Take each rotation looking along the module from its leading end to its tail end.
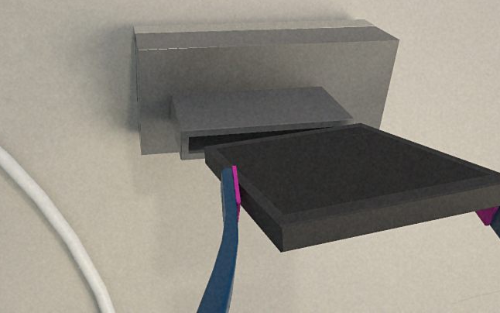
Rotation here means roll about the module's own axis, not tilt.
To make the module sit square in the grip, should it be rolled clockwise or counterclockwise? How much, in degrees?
counterclockwise, 6°
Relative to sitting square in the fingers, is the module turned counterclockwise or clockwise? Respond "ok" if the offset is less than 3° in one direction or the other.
clockwise
